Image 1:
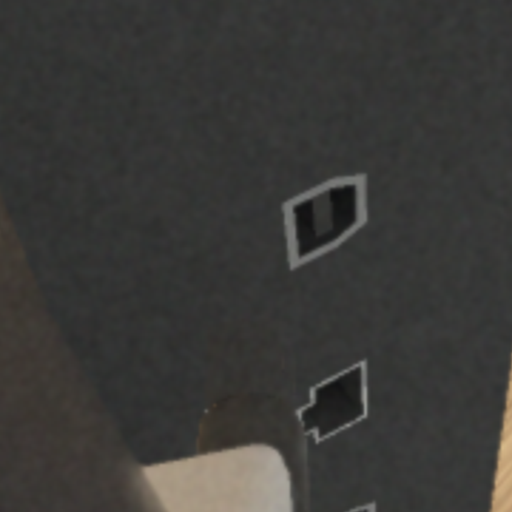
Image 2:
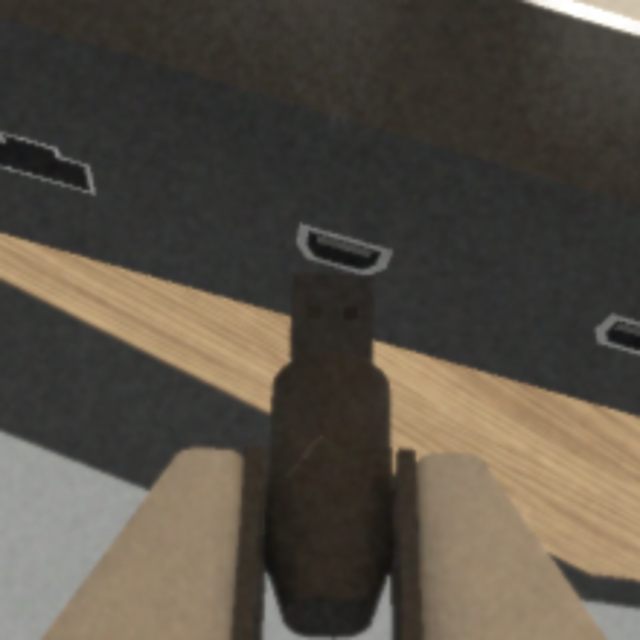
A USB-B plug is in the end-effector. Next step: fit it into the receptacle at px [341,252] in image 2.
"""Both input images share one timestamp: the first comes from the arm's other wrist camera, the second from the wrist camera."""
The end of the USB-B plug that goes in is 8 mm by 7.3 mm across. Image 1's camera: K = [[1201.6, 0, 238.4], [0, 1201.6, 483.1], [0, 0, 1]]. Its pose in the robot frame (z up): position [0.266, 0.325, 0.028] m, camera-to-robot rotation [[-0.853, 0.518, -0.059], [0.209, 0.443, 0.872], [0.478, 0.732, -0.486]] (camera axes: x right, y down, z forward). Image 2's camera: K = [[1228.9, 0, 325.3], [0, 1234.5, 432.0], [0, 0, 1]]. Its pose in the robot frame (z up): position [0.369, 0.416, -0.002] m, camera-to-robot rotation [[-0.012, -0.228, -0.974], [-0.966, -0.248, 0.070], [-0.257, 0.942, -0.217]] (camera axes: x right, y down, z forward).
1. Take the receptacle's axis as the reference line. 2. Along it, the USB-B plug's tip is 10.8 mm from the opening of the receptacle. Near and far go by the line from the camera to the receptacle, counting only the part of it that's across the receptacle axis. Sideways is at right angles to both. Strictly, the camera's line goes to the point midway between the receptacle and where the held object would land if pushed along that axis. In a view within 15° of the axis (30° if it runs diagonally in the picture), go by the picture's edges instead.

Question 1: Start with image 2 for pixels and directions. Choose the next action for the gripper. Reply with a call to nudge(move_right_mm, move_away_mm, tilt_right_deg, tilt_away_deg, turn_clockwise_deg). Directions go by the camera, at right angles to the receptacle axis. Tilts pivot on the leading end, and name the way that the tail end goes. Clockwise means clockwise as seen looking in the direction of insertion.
nudge(-0.4, 15.1, -10, 28, 9)
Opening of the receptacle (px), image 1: (326, 217)
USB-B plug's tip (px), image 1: (254, 345)
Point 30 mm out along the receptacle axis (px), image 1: (484, 409)
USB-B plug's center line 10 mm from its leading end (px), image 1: (253, 415)
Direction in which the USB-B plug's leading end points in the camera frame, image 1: [0.01, -0.77, 0.64]
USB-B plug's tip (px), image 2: (332, 298)
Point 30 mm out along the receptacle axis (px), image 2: (272, 500)
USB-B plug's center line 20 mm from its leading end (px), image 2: (330, 452)
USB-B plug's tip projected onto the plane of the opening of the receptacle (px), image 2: (359, 202)
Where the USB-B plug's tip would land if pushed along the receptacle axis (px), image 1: (205, 277)
